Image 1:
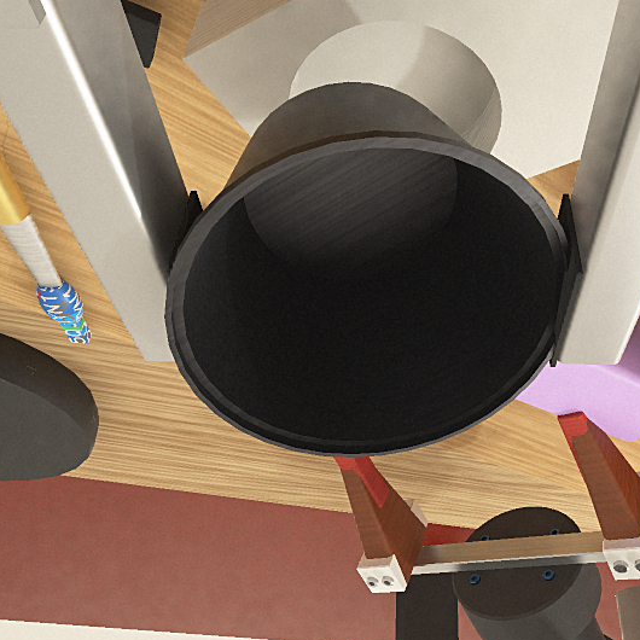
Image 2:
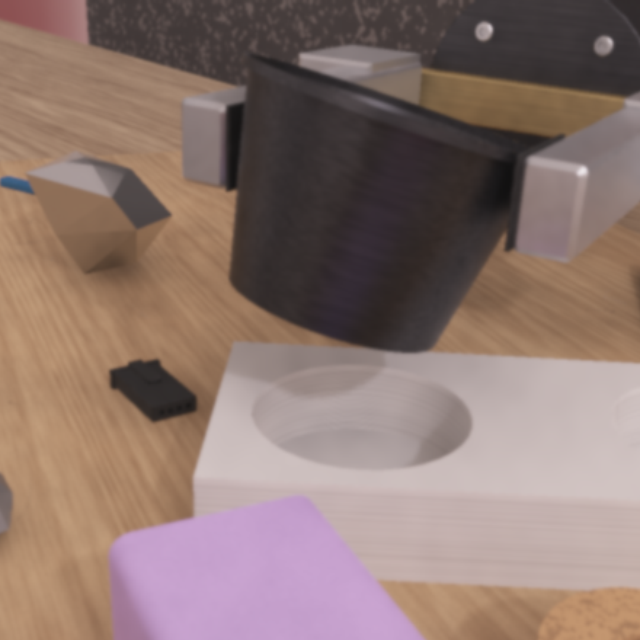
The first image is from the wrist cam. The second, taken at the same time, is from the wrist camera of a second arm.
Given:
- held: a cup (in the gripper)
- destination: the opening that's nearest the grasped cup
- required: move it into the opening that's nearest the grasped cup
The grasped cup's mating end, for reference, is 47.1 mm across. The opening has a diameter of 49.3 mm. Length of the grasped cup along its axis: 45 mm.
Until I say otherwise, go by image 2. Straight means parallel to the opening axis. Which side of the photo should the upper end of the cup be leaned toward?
The left.

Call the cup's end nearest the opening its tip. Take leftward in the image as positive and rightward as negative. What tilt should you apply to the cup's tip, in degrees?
-15°

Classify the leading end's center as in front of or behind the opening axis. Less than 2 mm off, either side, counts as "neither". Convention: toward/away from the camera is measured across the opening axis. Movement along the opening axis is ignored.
Behind

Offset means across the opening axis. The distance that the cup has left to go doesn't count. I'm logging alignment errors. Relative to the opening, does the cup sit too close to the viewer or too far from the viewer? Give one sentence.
It sits too far from the viewer.

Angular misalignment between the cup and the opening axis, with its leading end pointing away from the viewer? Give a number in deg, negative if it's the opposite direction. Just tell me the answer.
-7

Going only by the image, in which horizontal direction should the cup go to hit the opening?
Rightward

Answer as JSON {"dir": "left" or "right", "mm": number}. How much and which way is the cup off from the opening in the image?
{"dir": "left", "mm": 7.7}
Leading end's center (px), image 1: [352, 191]
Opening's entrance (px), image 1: [395, 120]
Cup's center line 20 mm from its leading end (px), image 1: [363, 243]
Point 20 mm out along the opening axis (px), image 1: [393, 180]
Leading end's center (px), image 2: [333, 307]
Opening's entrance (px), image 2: [362, 412]
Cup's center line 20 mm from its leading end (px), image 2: [362, 220]
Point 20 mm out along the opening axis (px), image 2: [368, 330]
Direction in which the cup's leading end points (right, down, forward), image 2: [-0.31, 0.90, 0.29]
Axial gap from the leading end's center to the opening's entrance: 23.3 mm
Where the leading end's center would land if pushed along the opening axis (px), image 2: [328, 402]
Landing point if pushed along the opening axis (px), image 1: [358, 121]
